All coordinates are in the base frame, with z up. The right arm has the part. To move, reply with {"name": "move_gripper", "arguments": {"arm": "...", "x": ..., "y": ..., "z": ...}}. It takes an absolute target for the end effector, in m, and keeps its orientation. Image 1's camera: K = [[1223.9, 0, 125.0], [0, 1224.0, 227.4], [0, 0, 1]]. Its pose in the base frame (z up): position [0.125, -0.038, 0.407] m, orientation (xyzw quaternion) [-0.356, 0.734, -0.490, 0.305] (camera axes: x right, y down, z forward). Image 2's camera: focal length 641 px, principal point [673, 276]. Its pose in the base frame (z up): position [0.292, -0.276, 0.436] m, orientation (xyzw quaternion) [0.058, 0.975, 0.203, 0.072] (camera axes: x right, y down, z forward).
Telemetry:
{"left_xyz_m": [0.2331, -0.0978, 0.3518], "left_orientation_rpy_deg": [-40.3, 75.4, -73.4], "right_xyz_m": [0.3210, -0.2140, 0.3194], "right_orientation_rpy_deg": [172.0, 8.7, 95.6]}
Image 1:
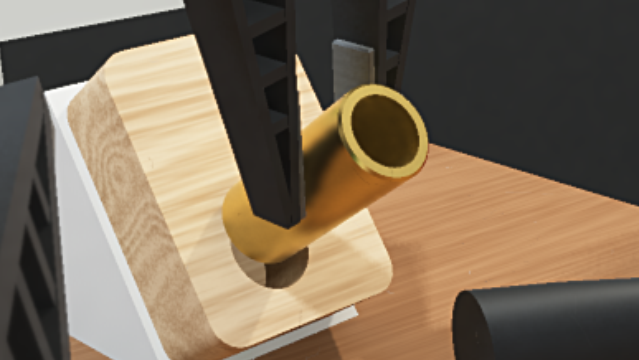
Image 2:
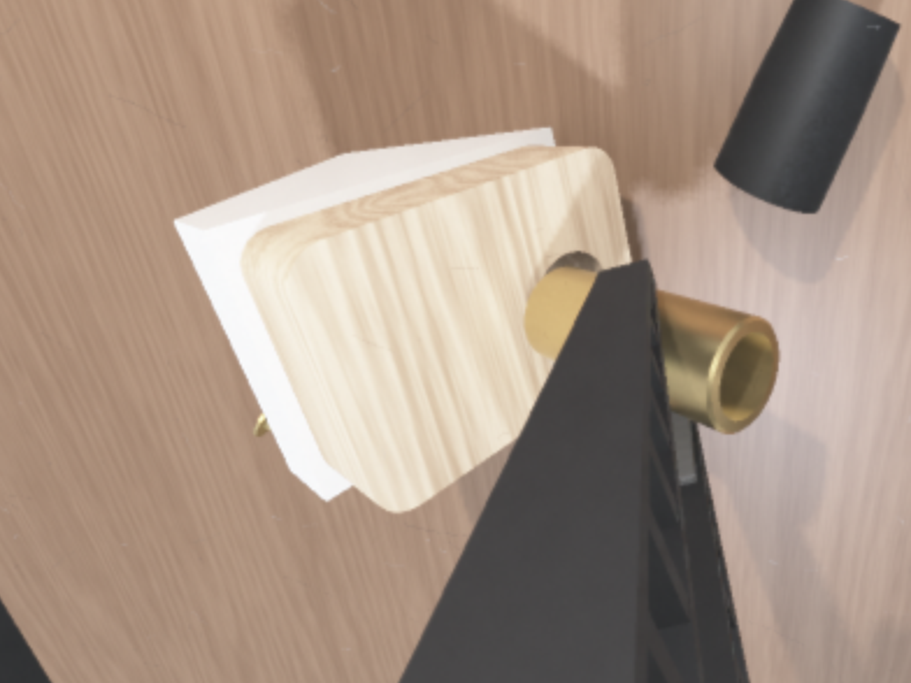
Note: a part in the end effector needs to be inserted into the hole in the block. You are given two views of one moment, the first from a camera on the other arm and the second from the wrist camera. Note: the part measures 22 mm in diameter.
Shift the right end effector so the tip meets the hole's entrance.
{"name": "move_gripper", "arguments": {"arm": "right", "x": 0.3200, "y": -0.2149, "z": 0.3130}}

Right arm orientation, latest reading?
[172.0, 8.7, 95.6]
